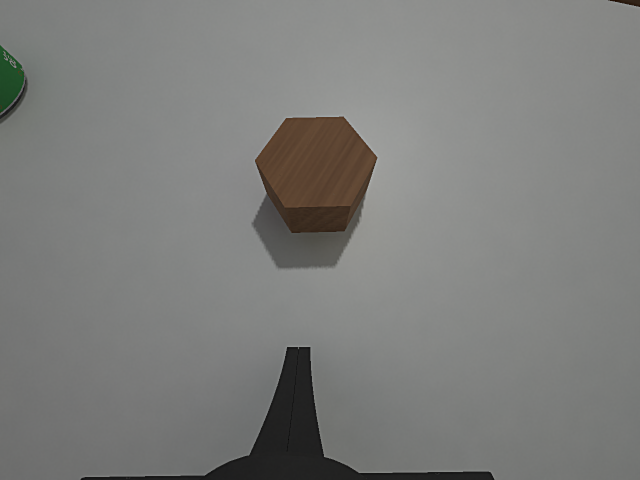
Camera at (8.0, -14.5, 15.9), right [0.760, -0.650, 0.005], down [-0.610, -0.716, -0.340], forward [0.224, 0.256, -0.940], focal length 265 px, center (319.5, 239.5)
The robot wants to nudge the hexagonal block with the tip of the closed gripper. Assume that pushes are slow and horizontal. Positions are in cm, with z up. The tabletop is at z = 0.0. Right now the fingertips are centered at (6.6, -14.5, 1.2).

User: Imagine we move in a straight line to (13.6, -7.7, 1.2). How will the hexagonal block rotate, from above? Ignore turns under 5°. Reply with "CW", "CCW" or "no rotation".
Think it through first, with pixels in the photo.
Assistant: The push goes from (299, 355) to (316, 188).
In the photo, it goes mostly up.
The center of mass is at (316, 177). Projected to the push's height, it's at (316, 182).
The push's line passes through the center of mass.
Pushing up, through the center of mass, slides it with almost no turn.
Answer: no rotation

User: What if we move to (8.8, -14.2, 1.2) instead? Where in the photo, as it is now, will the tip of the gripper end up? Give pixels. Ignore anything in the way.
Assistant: (326, 320)
